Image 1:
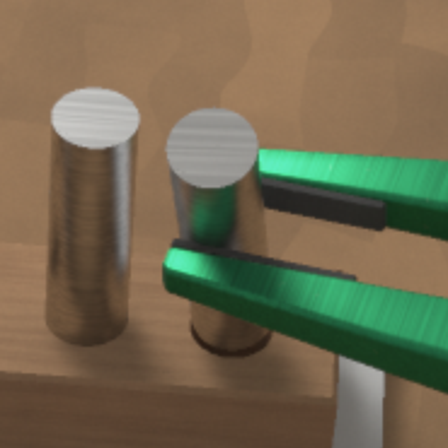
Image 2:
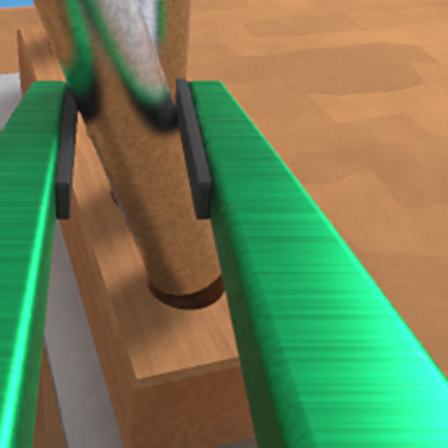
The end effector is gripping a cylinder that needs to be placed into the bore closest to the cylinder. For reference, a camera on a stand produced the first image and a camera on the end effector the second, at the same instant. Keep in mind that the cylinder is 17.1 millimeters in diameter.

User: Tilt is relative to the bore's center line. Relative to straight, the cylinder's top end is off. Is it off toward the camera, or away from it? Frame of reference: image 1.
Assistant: toward

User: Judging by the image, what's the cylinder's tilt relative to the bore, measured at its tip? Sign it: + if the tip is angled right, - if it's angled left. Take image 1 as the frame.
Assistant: 5.2°
